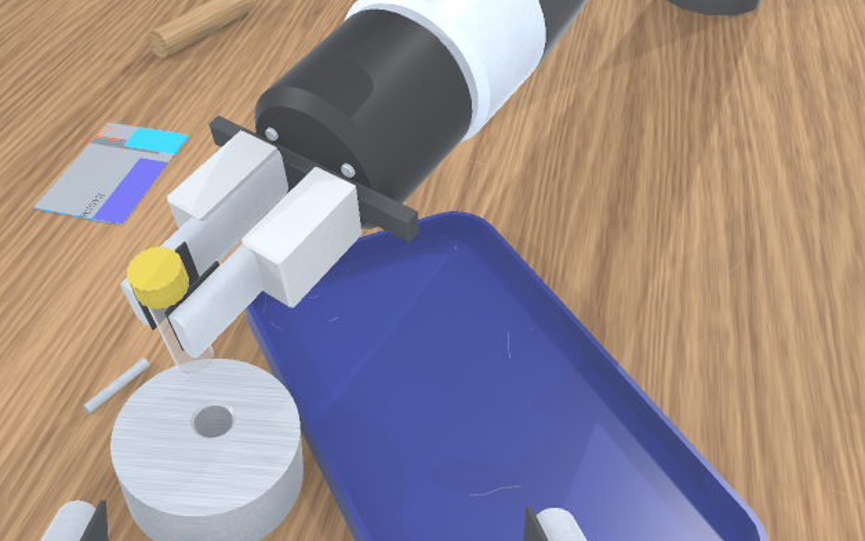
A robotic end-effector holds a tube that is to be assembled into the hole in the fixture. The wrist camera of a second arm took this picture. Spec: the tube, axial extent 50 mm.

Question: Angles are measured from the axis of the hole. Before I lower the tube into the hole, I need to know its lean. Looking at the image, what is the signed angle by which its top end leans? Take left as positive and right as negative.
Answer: 7.3°
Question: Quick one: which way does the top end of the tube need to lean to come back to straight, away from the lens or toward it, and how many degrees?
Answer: Away from the lens, 7.2°
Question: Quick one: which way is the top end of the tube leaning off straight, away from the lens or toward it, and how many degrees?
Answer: Toward the lens, 7.2°
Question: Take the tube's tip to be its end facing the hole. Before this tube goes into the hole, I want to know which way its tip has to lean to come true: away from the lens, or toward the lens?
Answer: Toward the lens
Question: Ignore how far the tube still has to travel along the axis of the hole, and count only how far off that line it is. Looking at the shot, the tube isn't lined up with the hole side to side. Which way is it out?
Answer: Left
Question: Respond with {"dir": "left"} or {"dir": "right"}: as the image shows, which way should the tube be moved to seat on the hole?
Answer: {"dir": "right"}
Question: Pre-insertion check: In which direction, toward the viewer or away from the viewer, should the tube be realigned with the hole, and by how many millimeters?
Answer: Toward the viewer, 3 mm
